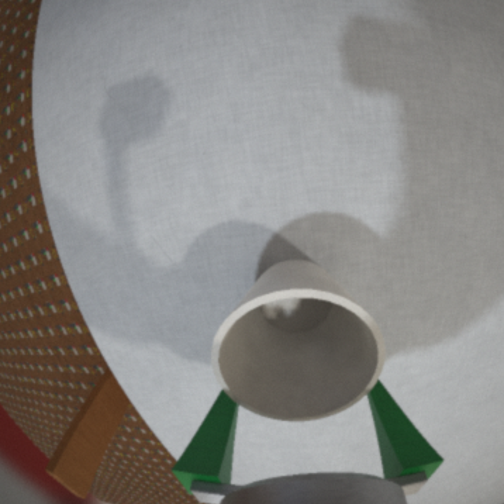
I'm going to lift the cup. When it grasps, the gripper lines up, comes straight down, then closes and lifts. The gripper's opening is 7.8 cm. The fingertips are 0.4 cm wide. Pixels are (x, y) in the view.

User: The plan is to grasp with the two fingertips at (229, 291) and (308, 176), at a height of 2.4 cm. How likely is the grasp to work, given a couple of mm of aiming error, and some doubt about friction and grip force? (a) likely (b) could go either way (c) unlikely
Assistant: c
